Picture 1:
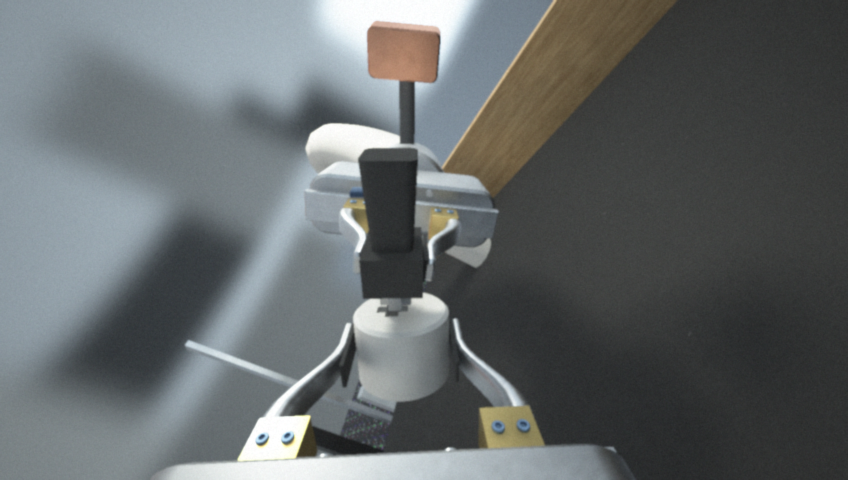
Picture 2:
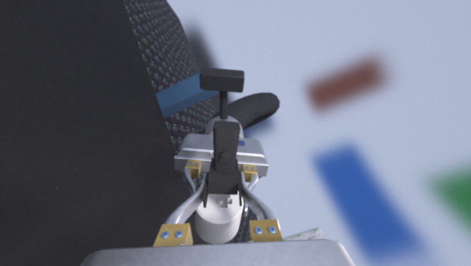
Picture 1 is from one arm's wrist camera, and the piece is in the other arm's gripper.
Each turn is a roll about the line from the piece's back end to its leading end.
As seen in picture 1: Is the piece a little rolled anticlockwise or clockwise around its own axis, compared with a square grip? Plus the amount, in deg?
Anticlockwise, 1°
